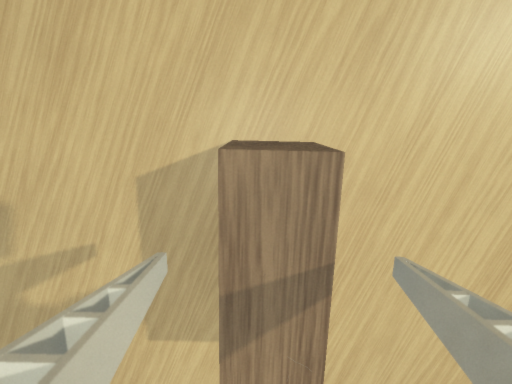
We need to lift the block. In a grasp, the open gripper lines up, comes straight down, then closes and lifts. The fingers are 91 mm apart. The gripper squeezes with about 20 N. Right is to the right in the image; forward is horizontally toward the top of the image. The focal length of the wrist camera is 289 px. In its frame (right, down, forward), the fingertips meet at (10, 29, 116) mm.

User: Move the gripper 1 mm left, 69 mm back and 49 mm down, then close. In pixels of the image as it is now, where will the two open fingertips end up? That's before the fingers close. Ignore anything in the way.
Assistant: (197, 327) and (343, 330)

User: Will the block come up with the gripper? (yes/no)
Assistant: yes
